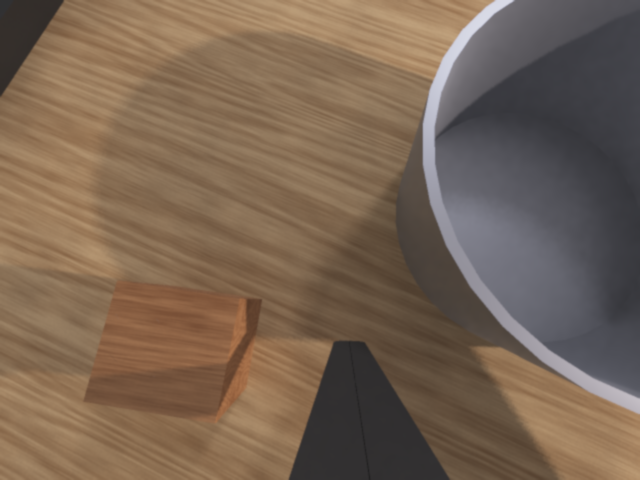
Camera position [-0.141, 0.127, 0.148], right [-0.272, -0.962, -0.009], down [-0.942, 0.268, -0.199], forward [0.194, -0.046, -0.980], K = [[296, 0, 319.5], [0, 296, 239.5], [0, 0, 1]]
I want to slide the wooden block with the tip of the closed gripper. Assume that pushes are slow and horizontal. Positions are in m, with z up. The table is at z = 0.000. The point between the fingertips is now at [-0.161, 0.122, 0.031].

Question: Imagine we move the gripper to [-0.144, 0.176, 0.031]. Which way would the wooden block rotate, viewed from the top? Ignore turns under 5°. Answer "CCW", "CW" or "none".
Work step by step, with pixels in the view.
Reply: The push goes from [348, 347] to [201, 344].
In the view, it goes mostly left.
The center of mass is at [189, 340]. Projected to the push's height, it's at [177, 344].
The push's line passes through the center of mass.
Pushing left, through the center of mass, slides it with almost no turn.
Answer: none

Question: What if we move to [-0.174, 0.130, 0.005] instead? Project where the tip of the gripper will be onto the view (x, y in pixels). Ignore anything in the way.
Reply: [336, 373]

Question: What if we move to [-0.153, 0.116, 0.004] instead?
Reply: [351, 318]
